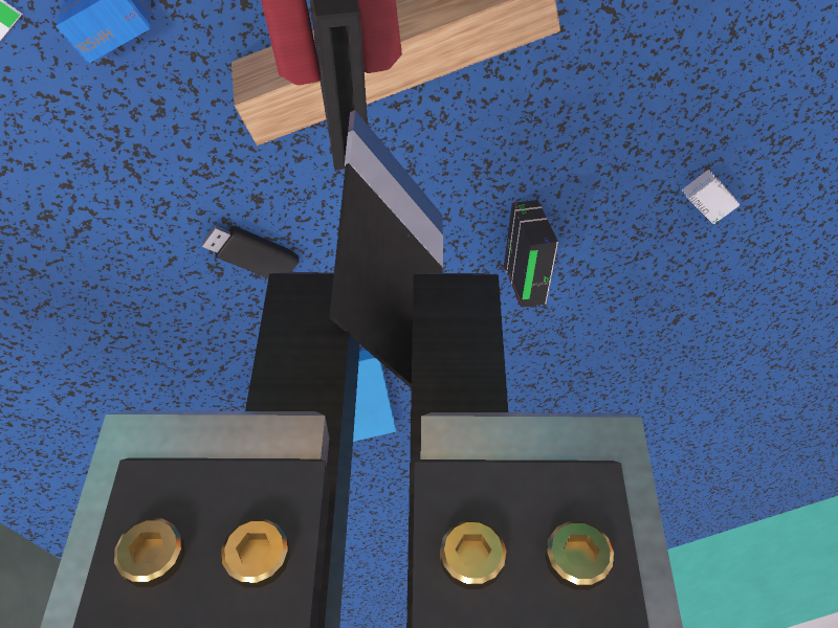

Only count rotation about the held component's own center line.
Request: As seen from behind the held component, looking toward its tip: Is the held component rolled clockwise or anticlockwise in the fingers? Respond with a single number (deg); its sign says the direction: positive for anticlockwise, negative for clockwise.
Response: 32
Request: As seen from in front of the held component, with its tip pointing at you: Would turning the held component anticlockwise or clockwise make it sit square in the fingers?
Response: anticlockwise
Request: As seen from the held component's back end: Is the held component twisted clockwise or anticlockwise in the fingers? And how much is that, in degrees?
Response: 32° anticlockwise
